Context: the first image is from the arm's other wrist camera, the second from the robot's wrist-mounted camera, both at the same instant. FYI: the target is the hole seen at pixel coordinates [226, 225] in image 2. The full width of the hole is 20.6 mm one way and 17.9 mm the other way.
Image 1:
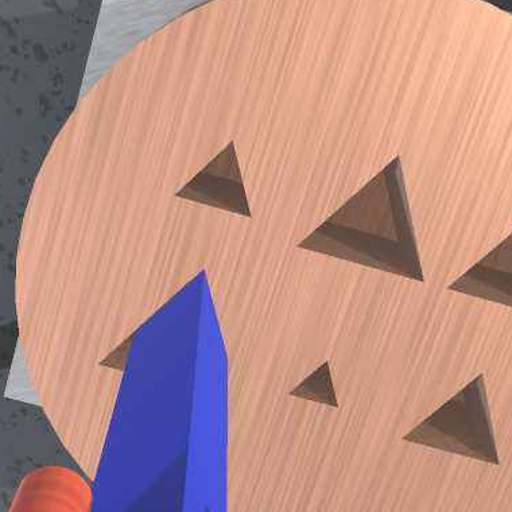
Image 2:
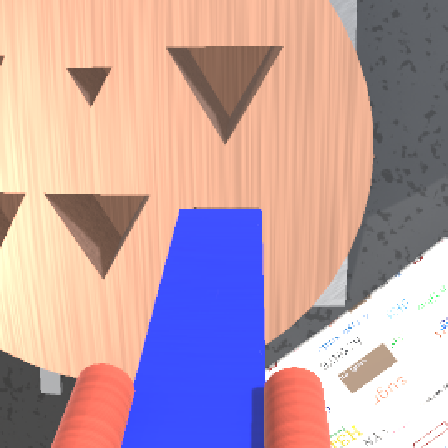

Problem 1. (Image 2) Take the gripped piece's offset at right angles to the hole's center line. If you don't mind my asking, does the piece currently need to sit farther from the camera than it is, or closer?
farther
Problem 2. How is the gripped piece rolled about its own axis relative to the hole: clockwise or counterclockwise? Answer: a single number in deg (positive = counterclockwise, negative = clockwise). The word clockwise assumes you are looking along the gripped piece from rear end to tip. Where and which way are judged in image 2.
0
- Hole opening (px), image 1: (219, 184)
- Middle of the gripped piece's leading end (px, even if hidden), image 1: (189, 318)
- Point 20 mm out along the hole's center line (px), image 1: (218, 204)
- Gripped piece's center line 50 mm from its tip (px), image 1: (173, 444)
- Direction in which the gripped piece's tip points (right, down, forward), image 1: [0.00, -0.25, 0.97]
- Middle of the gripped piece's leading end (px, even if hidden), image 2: (221, 229)
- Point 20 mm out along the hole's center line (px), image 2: (223, 251)
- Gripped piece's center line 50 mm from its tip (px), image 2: (209, 334)
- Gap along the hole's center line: 47 mm
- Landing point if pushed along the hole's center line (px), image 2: (228, 171)
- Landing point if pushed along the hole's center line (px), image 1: (197, 249)
